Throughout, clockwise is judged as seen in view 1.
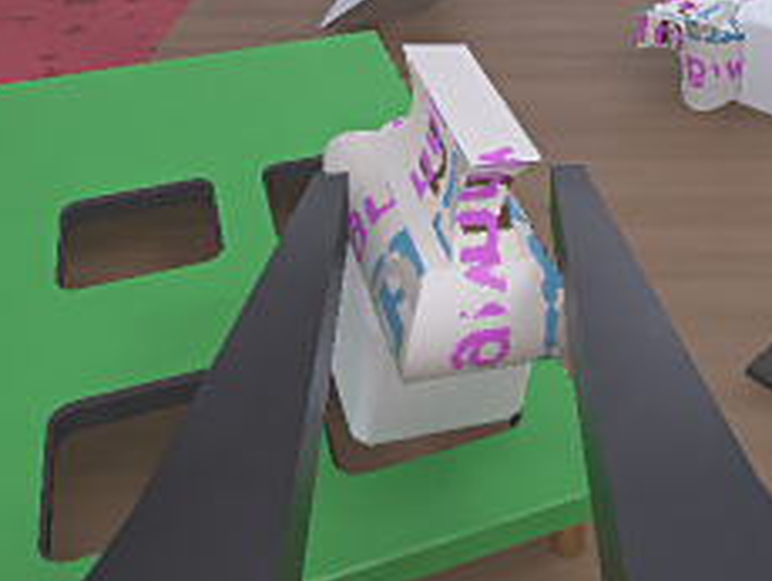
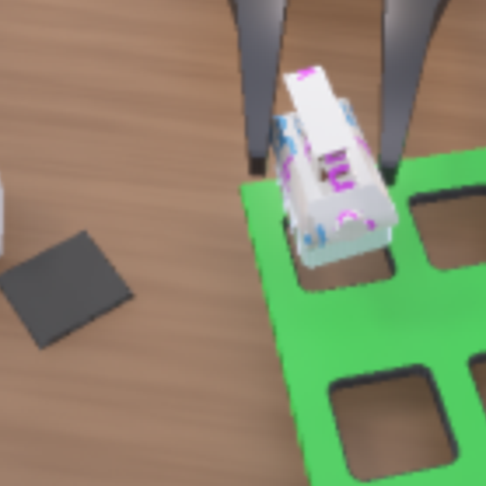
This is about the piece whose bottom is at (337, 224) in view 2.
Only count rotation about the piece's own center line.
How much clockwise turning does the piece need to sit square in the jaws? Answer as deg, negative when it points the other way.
19
